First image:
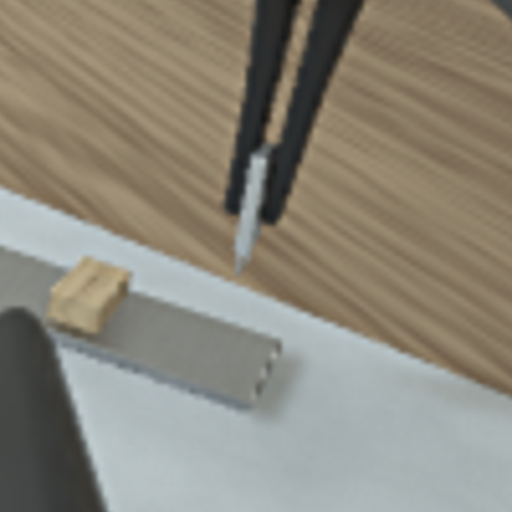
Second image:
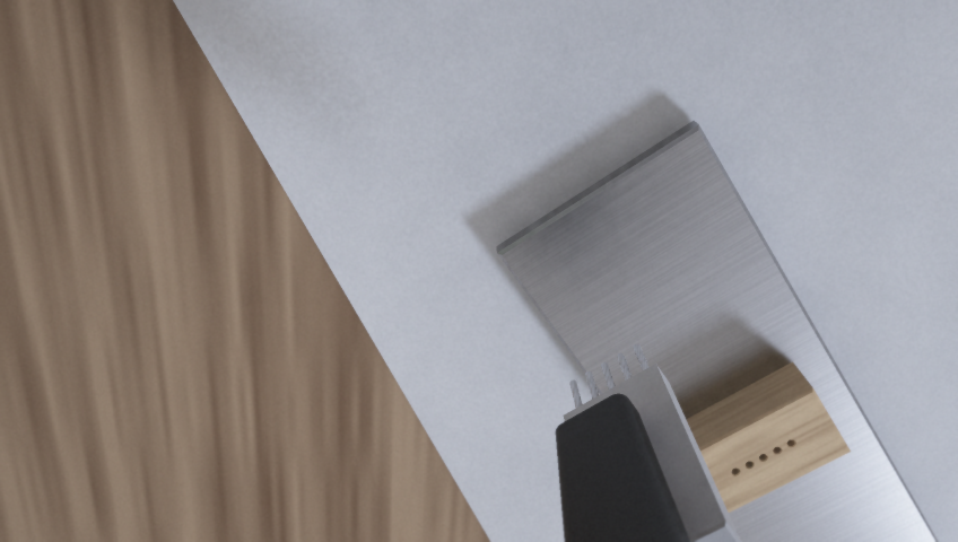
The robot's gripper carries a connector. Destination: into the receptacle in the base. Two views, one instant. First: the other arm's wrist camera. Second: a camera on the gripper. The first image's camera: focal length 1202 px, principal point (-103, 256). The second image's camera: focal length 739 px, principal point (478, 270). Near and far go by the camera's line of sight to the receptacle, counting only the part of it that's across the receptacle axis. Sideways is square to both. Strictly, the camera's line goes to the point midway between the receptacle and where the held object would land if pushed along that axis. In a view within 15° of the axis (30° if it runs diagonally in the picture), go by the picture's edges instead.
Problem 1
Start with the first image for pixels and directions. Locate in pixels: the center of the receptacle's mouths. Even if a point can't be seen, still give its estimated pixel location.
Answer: (92, 280)
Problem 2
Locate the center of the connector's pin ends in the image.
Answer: (241, 269)
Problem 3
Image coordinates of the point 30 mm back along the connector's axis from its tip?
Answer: (261, 167)
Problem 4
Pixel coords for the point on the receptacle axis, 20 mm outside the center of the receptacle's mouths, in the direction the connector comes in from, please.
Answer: (105, 217)
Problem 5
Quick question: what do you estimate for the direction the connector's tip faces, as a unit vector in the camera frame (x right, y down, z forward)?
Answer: [-0.04, 0.89, 0.46]
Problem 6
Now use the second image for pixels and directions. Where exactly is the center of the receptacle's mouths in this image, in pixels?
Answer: (763, 457)
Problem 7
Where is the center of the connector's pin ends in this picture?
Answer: (604, 365)
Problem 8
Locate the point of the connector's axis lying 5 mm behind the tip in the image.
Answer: (611, 385)
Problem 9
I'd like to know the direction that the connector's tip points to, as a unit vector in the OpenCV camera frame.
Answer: [-0.03, -0.44, 0.90]
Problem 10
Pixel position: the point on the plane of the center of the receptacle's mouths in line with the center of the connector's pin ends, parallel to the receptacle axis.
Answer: (592, 325)
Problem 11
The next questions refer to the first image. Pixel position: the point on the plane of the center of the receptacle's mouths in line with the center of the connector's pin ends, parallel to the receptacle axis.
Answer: (231, 307)
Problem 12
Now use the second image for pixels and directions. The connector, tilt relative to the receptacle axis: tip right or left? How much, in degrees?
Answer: 0 degrees
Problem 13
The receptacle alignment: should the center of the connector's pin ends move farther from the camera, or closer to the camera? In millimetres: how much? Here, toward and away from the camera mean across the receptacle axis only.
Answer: Farther, 35.4 mm
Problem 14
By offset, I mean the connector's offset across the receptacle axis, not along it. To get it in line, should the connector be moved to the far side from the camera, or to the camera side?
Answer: To the far side from the camera, 35.4 mm.
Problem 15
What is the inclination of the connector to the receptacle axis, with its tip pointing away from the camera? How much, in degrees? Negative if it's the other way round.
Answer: -3
